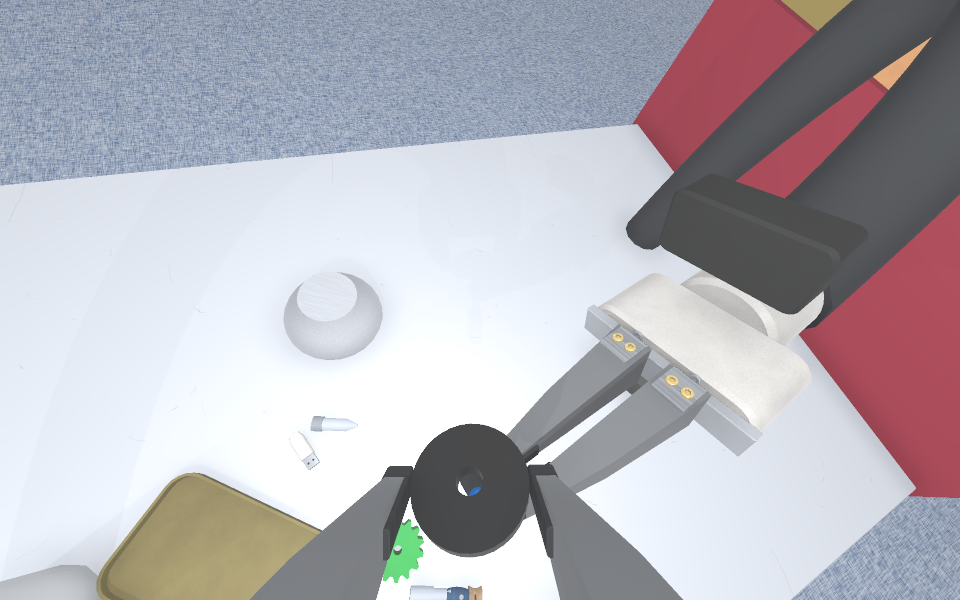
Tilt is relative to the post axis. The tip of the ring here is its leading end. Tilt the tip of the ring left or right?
Left
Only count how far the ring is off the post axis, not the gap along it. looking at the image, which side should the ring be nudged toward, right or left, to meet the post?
right
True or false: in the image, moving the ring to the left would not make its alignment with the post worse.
False
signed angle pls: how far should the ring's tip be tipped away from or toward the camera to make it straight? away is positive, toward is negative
-2°
